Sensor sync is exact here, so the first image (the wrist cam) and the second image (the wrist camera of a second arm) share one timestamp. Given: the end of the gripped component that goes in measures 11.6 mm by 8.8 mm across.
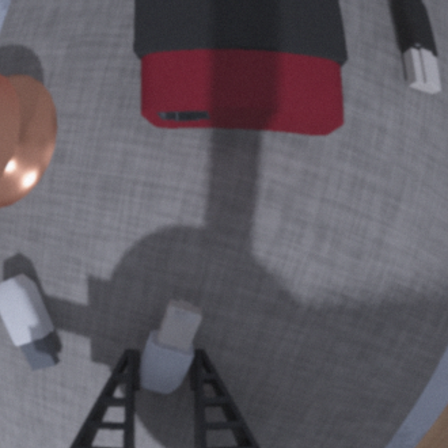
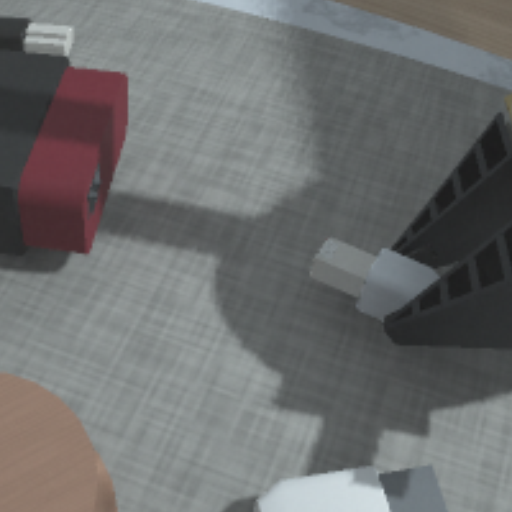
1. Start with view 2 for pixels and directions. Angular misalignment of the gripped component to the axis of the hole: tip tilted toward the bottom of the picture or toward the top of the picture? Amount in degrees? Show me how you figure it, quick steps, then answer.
Tip at (318, 256)
20 mm back along its center line: (386, 285)
If it were straight, that would be at (390, 267)
The difference has a component of 17.5 px toward the bottom of the picture
At about 3.71 px/mm, that's 17.5 / 3.71 = 4.7 mm
Its back end leans asin(4.7 / 20) = 14° that way, so its tip points toward the top of the picture
Answer: 14° up

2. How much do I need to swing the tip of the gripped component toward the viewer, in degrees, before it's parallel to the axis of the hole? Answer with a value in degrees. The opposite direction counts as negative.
13

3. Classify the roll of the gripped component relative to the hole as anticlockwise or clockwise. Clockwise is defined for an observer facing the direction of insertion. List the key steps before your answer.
Across its tip, its midline runs from (315, 268) to (322, 243)
Matched to the hole, that would run from (316, 266) to (321, 245)
So it's rolled about 12° clockwise
Answer: clockwise

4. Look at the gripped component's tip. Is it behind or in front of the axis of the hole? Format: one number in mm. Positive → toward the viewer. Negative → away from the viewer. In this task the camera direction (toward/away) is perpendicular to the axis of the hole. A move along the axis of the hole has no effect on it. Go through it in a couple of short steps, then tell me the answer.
View 2: tip at (318, 256), hole at (94, 189)
View 1: tip at (186, 307), hole at (183, 115)
Let g be the gap along the axis, d the offset away from view 2's camera, and s the offset downward in view 2
s ≈ 8.8 mm
In view 2 it looks 62.5 mm out along the axis: 0.98 g + 0.18 d = 62.5
In view 1 it looks 1.5 mm across the axis (right is positive): 0.79 d - 0.62 s = 1.5
Solving: g = 62.2 mm, d = 8.8 mm
Answer: -8.8

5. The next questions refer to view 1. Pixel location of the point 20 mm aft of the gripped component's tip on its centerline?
(168, 353)

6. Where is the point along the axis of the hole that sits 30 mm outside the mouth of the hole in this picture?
(183, 216)

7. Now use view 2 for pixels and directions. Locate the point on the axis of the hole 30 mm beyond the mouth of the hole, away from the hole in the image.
(205, 205)

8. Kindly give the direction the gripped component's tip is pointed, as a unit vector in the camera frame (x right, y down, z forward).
[-0.86, -0.40, 0.31]

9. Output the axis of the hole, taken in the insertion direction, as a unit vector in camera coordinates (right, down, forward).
[-0.98, -0.15, 0.13]

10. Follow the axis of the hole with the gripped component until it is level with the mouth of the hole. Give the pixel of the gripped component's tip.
(95, 222)

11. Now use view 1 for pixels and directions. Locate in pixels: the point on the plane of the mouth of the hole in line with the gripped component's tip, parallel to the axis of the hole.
(188, 125)

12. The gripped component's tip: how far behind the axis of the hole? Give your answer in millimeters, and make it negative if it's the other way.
12.4

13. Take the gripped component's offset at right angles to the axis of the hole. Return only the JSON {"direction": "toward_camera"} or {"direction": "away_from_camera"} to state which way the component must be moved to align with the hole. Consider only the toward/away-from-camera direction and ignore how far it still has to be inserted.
{"direction": "toward_camera"}
